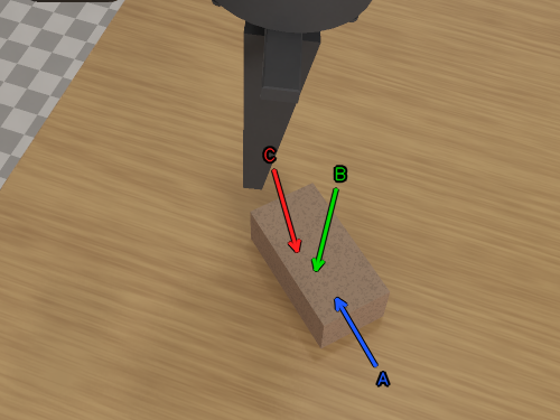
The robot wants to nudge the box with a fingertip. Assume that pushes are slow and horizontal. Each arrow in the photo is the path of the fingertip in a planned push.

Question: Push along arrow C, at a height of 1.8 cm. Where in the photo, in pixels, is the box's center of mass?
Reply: (316, 263)

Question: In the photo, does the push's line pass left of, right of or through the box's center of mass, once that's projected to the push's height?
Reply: Left of it

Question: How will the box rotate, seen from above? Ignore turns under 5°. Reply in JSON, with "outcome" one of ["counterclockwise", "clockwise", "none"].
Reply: {"outcome": "counterclockwise"}
